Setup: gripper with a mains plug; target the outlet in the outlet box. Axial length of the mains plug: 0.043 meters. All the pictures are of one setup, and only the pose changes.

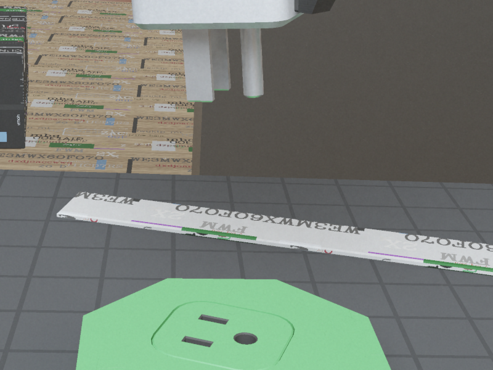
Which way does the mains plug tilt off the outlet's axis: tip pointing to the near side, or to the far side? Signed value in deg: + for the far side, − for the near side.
-3

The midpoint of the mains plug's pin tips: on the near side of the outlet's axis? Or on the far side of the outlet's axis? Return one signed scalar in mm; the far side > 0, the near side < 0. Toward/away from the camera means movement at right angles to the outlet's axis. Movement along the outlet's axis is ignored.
-0.8
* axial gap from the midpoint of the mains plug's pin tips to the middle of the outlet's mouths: 64.4 mm

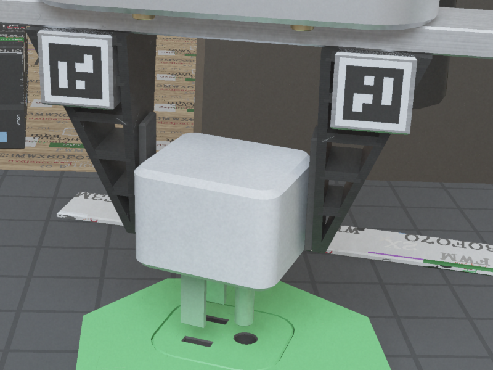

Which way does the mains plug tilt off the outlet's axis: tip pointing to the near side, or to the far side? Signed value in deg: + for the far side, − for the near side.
2

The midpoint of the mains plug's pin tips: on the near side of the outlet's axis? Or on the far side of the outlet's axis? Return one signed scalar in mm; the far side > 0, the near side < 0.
-5.5
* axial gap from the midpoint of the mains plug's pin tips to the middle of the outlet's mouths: 7.8 mm

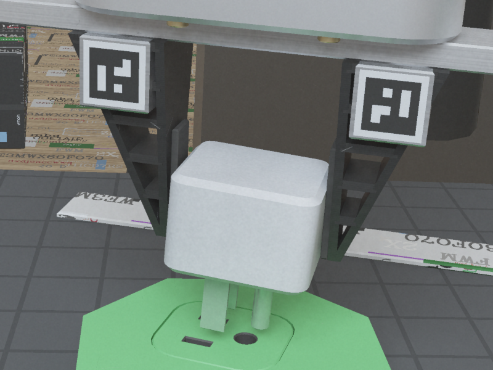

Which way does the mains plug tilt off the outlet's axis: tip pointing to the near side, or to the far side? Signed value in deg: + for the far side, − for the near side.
1

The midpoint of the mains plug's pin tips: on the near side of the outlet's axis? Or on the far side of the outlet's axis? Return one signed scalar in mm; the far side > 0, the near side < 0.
-0.3
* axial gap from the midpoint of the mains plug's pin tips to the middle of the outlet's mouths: 4.0 mm
